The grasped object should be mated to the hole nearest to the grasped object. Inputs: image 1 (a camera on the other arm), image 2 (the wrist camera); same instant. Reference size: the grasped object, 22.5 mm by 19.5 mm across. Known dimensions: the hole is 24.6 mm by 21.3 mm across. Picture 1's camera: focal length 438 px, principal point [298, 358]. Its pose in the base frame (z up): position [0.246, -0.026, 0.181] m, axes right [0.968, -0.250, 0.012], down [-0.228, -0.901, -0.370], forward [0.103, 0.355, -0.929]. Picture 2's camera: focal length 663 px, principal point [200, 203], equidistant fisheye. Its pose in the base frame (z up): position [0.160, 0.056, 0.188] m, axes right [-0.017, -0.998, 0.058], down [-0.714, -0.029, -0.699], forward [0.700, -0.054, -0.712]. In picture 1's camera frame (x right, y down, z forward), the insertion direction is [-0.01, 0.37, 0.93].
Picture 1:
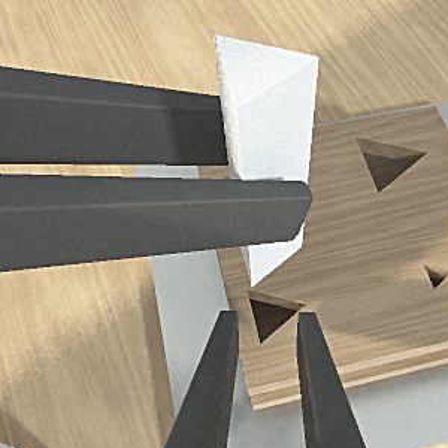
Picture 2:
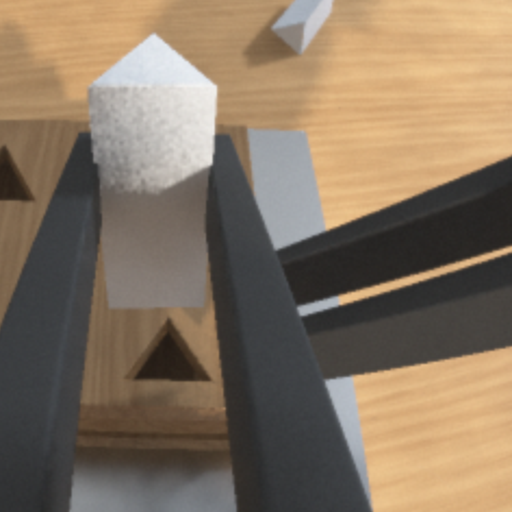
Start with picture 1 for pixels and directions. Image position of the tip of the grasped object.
[263, 255]
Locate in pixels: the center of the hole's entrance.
[271, 311]
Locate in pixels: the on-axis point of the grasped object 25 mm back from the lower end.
[261, 198]
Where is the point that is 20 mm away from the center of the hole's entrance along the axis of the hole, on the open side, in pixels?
[268, 284]
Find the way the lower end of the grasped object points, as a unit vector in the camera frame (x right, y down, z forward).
[-0.05, 0.40, 0.91]
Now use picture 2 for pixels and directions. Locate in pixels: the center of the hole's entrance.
[167, 358]
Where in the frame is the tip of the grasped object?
[156, 287]
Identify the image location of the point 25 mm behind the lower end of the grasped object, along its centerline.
[154, 212]
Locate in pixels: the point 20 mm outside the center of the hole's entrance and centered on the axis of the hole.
[169, 317]
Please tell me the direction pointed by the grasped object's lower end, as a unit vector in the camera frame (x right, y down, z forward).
[-0.03, 0.73, 0.68]
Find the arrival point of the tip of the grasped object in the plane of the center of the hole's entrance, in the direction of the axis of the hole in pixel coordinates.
[155, 358]
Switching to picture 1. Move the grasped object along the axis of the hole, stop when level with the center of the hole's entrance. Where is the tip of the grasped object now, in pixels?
[268, 304]
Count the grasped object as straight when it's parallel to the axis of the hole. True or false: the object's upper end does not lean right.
false
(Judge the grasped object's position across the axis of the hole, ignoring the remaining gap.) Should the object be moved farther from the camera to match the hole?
No
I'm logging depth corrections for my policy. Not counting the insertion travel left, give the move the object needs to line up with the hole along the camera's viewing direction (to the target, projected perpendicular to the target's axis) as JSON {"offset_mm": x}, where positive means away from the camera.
{"offset_mm": -3.4}
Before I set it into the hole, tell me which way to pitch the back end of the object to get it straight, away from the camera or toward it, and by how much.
Toward the camera by 2°
